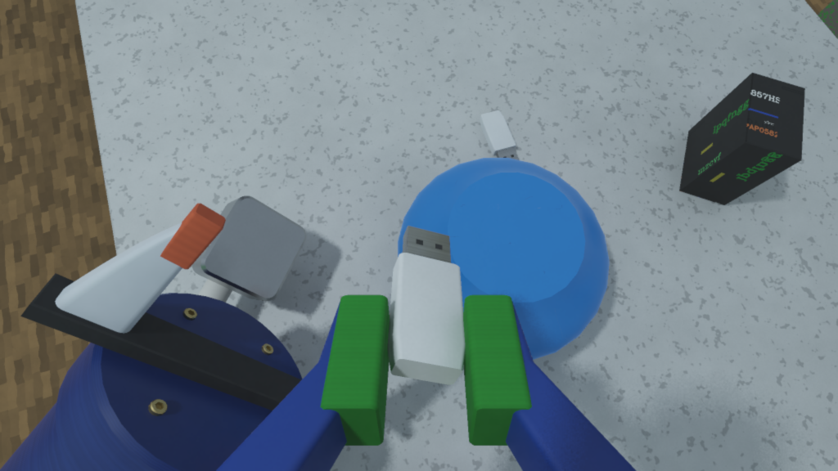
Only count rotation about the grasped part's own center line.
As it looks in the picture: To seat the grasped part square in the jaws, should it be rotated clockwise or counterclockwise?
counterclockwise
